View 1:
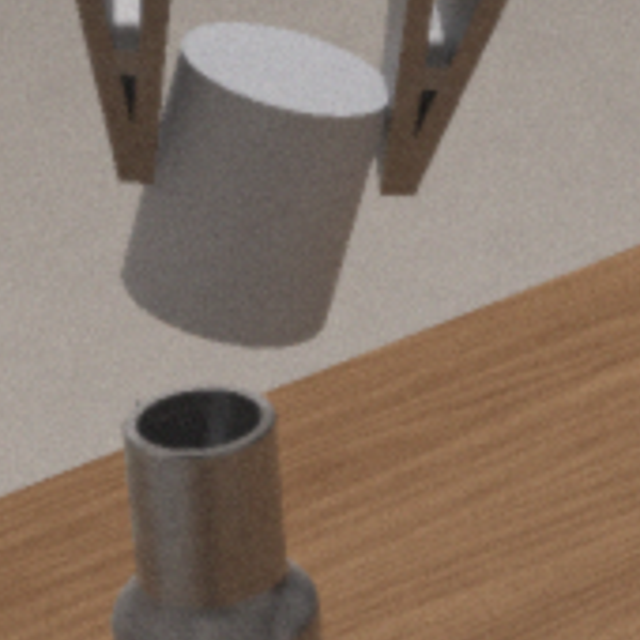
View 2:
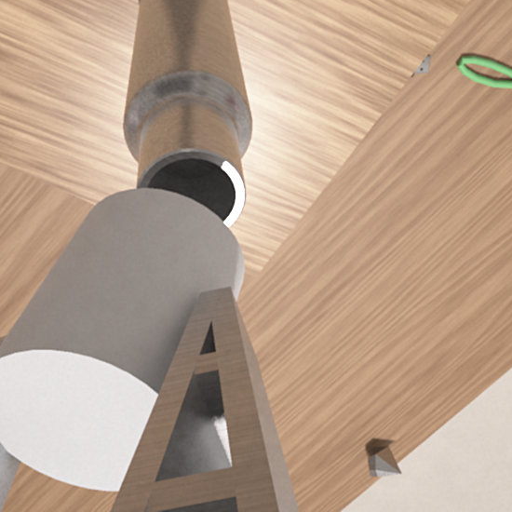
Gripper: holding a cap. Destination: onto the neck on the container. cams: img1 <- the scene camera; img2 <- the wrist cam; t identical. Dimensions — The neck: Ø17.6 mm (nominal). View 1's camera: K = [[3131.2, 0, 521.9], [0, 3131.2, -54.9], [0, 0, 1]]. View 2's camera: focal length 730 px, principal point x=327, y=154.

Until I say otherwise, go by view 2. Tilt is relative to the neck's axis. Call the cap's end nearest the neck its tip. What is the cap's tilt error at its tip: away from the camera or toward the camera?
The tip is off by 5.9° toward the camera.
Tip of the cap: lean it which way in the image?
Left
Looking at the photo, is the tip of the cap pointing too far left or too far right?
It's pointing too far right.
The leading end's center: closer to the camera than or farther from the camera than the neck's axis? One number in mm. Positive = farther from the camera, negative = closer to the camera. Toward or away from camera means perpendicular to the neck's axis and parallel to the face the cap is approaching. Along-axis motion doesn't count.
-0.3
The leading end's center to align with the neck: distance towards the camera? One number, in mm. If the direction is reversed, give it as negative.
-0.3
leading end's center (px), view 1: x=223, y=297
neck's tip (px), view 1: x=199, y=419
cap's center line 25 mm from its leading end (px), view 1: x=279, y=96
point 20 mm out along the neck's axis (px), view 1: x=185, y=260
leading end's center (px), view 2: x=163, y=255
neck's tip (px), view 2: x=191, y=197
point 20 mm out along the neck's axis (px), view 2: x=194, y=273
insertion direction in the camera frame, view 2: [-0.18, -0.47, 0.86]
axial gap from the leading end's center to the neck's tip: 15.8 mm
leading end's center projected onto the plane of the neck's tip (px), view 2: x=164, y=196
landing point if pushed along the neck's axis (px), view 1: x=233, y=422
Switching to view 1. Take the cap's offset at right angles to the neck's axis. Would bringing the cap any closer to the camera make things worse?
Yes
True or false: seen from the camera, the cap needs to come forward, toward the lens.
False
